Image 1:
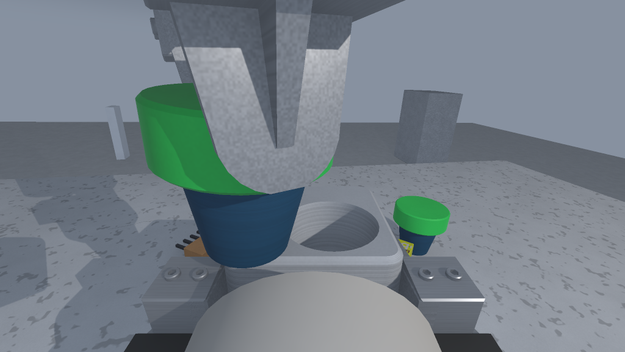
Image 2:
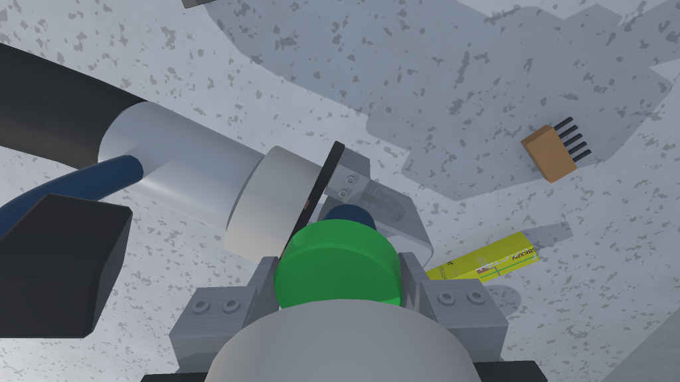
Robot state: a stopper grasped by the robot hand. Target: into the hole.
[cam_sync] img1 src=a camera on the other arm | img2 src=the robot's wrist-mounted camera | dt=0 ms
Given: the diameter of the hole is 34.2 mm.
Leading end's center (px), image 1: [248, 238]
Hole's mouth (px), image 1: [330, 222]
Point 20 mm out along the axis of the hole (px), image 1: [332, 170]
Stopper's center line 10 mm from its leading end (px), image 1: [247, 211]
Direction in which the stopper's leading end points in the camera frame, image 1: [-0.09, 0.91, 0.40]
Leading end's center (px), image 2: [349, 226]
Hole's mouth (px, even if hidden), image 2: [348, 272]
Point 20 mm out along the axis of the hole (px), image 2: [347, 301]
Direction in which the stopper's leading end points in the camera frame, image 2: [0.13, -0.45, 0.88]
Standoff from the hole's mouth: 1.6 mm
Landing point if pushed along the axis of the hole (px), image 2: [349, 225]
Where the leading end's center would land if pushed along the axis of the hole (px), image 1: [248, 242]

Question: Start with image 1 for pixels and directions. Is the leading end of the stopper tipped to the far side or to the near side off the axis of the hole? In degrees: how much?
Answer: 4° to the far side

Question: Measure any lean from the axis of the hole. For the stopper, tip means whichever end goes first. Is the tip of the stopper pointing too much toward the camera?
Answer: No

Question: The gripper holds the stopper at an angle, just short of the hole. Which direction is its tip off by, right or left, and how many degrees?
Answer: Left, 5 degrees

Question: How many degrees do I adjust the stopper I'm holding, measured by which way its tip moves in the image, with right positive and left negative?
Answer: 5°

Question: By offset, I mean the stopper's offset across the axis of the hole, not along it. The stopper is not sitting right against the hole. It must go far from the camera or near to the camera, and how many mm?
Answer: Far from the camera, by 10.1 mm.

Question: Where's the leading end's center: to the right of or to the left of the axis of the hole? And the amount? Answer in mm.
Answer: 27.8 mm left

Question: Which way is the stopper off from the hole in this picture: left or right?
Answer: left

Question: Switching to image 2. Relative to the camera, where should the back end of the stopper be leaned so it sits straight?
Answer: Toward the camera

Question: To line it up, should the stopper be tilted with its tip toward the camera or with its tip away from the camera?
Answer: Tilt it 3° with its tip away from the camera.
